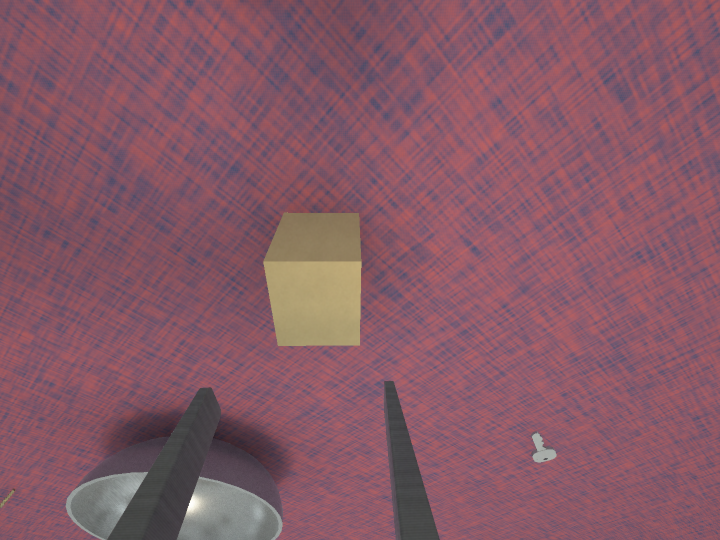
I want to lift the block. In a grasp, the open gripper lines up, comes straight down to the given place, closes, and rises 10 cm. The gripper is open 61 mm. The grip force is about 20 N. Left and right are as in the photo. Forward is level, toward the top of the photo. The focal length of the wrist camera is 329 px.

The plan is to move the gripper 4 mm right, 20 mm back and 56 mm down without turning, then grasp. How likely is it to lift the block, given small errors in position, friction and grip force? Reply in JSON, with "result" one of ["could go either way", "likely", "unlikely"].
{"result": "could go either way"}

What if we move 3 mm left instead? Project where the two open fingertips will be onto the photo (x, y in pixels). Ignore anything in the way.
(208, 399) and (376, 393)

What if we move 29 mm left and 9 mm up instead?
(121, 423) and (300, 416)

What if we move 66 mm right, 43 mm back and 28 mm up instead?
(399, 535) and (564, 529)

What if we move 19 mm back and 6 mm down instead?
(232, 416) and (380, 411)

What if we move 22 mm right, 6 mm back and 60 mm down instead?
(300, 306) and (416, 302)

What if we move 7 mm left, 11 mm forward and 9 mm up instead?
(175, 402) and (365, 395)

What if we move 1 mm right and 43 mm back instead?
(241, 459) and (381, 454)
